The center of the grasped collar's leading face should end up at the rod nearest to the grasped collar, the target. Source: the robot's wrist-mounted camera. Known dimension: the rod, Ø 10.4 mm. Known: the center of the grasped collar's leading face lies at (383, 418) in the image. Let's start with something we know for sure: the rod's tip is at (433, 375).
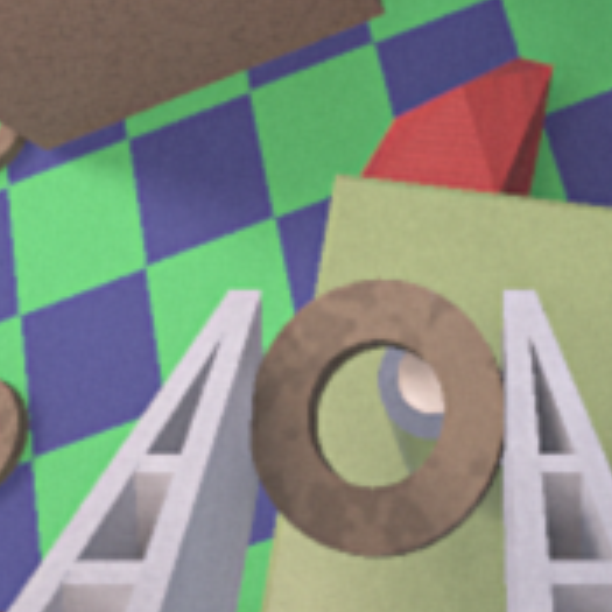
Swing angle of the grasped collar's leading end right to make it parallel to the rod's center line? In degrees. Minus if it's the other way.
-6

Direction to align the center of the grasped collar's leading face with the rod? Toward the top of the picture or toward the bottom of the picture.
Up

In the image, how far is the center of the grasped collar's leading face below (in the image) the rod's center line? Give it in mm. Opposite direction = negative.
5.1

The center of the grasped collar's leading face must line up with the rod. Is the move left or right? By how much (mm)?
Right, 3.9 mm

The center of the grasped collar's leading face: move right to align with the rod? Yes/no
Yes

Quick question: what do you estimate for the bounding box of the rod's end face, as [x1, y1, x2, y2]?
[398, 338, 469, 413]

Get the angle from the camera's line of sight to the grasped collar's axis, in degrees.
12°

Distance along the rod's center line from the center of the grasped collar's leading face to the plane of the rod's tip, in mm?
Unclear from nearly end-on: about 0 to 14 mm. A look from the side would settle it.

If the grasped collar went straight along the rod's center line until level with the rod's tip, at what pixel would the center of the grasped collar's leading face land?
(390, 435)

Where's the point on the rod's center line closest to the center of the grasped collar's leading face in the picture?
(431, 354)
